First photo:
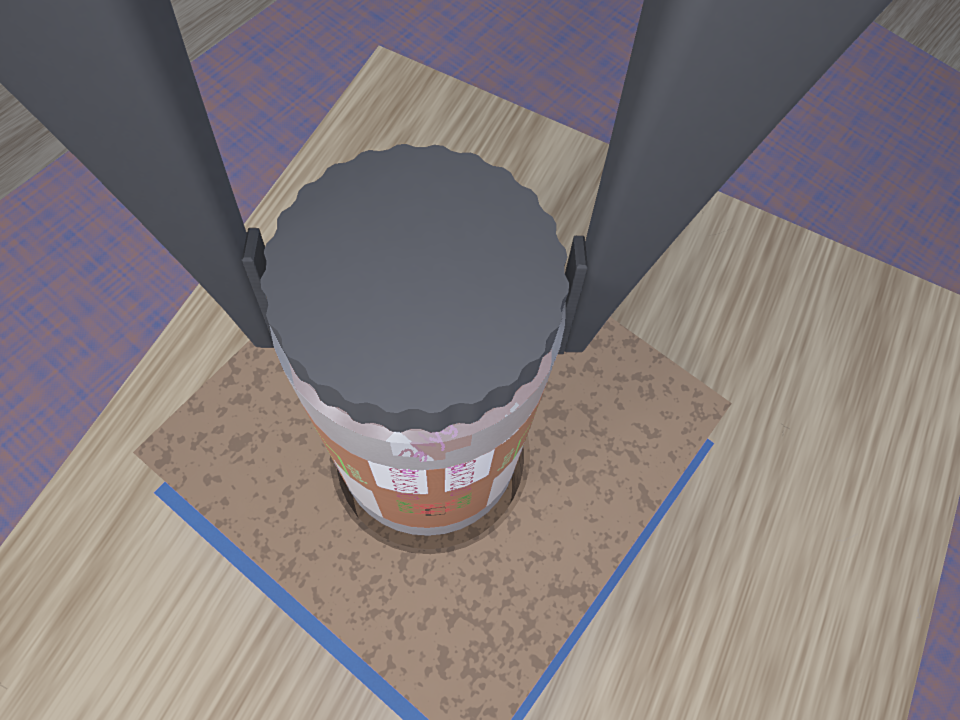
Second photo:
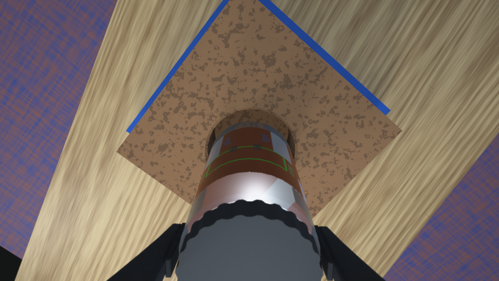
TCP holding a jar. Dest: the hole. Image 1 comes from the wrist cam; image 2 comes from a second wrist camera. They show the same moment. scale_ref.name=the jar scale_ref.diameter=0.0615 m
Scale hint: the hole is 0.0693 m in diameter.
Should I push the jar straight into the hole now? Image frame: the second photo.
Yes. It's lined up and straight, so guide it straight in.
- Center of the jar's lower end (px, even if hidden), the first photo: (429, 447)
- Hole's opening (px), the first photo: (430, 451)
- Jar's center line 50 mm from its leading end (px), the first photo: (426, 400)
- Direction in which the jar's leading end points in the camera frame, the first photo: [-0.06, 0.38, 0.92]
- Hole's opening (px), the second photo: (251, 152)
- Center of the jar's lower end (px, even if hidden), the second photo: (250, 159)
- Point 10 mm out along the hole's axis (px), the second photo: (251, 157)
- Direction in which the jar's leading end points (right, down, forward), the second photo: [0.01, -0.32, 0.95]
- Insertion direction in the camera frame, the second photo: [0.01, -0.32, 0.95]
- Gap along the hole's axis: 11 mm
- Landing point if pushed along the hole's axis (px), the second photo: (250, 154)
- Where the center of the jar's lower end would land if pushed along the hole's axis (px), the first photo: (429, 455)
